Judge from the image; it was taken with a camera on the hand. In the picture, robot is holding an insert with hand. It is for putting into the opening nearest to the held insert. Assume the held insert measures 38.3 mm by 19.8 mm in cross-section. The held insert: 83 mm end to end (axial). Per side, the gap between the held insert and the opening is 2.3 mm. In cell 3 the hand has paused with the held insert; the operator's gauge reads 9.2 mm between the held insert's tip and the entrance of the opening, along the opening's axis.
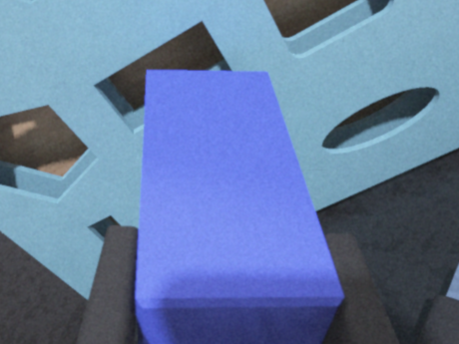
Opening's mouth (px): (165, 81)
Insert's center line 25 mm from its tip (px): (211, 142)
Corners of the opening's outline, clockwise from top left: (93, 85), (202, 20), (236, 77), (133, 134)
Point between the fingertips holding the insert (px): (227, 254)
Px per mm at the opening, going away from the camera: 2.6
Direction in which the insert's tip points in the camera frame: [-0.03, -0.64, 0.77]
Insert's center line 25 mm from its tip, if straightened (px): (215, 138)
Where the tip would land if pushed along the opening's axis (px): (202, 81)
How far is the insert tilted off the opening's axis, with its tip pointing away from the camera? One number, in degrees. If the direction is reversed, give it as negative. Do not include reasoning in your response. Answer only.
-3
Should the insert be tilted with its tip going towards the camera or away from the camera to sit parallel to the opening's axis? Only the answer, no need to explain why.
Away
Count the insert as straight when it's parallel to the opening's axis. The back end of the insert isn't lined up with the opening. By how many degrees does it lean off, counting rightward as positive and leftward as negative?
-3°
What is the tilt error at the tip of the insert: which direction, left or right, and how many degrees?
Right, 3°
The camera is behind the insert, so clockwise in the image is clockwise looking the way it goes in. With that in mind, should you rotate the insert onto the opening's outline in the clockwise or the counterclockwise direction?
Rotate it in the counterclockwise direction.
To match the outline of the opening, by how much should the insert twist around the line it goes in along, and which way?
Anticlockwise, 33°.
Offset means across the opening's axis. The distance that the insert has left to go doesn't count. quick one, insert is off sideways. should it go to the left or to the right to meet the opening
to the left
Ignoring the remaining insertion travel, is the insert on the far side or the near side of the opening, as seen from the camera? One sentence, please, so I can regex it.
It is on the far side.
